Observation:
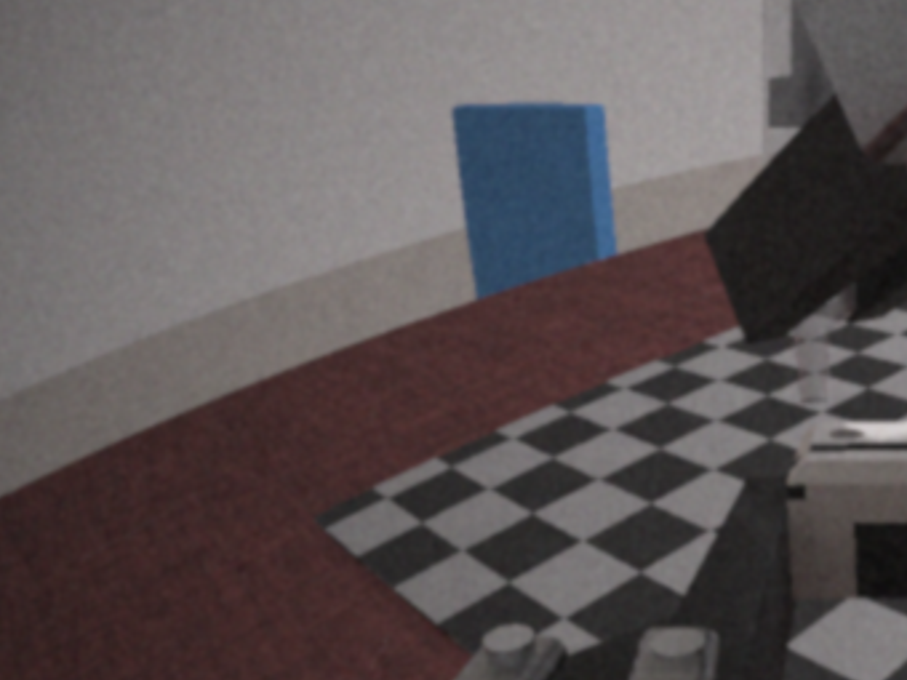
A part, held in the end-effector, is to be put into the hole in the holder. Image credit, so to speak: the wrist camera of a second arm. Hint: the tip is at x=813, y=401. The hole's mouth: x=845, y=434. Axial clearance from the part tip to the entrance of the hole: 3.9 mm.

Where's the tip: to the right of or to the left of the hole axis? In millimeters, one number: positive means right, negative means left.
-4.0
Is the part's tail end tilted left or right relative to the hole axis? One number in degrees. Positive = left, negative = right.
0
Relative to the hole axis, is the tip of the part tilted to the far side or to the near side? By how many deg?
0 degrees
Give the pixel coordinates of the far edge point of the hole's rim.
x=845, y=428
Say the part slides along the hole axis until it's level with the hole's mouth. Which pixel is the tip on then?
x=814, y=430
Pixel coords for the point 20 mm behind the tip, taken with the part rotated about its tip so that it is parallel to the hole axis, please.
x=809, y=245
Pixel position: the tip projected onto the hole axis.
x=845, y=404
